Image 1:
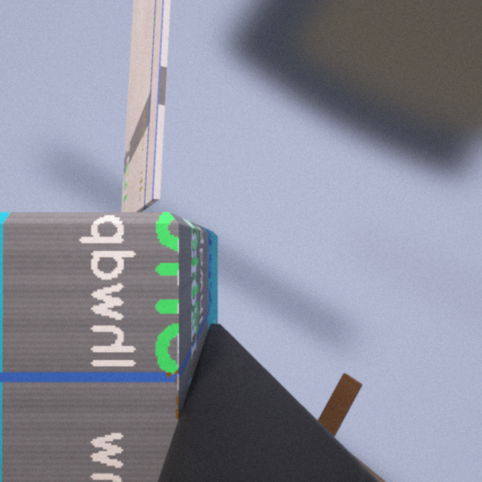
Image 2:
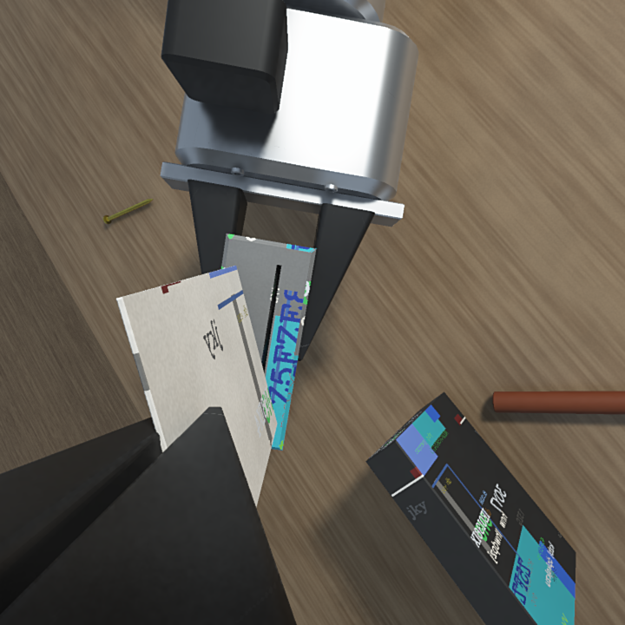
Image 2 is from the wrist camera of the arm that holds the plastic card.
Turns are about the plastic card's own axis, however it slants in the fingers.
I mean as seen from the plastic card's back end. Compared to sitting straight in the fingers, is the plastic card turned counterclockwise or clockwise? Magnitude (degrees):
13.2 deg counterclockwise

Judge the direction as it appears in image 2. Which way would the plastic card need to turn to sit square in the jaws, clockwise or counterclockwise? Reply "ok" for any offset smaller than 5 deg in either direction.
clockwise

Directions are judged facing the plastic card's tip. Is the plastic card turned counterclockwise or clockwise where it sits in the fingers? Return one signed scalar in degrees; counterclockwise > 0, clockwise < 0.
-13.2
